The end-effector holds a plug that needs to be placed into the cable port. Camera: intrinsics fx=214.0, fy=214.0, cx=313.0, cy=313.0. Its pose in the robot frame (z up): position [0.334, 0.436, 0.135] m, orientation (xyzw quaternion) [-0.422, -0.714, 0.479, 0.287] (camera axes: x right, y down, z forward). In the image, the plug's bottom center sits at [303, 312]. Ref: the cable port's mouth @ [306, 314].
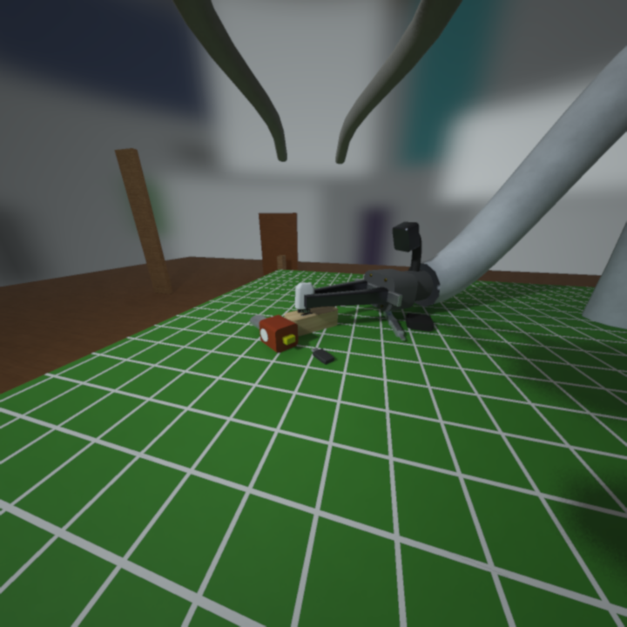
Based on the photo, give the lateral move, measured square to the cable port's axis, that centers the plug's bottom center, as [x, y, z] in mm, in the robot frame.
[-4.1, 2.2, 0.0]
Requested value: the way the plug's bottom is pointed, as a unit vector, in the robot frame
[0.12, -0.01, -0.99]
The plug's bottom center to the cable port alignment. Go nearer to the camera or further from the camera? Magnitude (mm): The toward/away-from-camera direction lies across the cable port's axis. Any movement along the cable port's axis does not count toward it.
Hard to tell from this view: somewhere between 10.0 mm nearer and 5.0 mm further. I'd look again from closer, or from another side.
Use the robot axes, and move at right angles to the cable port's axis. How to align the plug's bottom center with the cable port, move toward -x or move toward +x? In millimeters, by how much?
Hard to tell from this view: somewhere between 6.0 mm -x and 4.0 mm +x. I'd look again from closer, or from another side.
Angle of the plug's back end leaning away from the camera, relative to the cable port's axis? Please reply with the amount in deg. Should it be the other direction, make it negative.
6
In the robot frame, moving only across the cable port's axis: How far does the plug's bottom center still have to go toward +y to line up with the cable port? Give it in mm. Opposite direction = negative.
2.2
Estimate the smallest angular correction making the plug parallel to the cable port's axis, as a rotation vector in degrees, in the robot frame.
[1, 7, 0]
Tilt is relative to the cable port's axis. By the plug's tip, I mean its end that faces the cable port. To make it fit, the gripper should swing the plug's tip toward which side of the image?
Right
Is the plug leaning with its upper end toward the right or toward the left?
Its upper end is leaning toward the right.
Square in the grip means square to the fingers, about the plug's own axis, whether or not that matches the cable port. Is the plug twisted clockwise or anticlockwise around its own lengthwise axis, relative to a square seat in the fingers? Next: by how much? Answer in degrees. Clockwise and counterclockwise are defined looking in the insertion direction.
Can't tell exactly from this view: somewhere between 24° clockwise and 11° anticlockwise. A closer look or another angle would help.
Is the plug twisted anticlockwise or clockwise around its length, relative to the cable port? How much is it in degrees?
Unclear from this view: somewhere between 27° clockwise and 8° anticlockwise. A closer look or another angle would help.
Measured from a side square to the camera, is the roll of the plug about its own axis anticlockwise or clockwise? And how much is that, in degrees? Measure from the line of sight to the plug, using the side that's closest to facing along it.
Hard to tell from this view: somewhere between 5° clockwise and 30° anticlockwise. A closer look or another angle would help.
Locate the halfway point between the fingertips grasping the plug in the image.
[302, 299]
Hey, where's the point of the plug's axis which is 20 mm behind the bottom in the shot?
[304, 297]
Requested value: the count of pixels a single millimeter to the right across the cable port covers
0.7
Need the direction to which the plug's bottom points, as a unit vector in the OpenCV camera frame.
[-0.07, 0.96, 0.28]
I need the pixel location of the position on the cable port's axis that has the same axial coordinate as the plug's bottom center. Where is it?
[306, 311]
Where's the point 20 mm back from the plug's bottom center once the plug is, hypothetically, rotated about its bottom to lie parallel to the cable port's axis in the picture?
[303, 298]
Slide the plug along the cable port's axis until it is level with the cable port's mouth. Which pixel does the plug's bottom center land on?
[303, 314]
